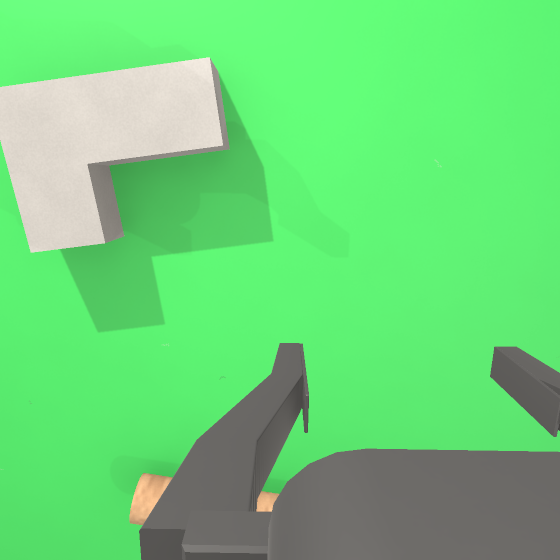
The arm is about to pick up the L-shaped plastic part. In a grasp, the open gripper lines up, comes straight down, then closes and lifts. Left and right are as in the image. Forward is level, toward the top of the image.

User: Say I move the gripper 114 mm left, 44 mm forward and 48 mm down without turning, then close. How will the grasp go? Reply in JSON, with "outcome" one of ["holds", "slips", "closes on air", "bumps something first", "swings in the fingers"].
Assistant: {"outcome": "holds"}
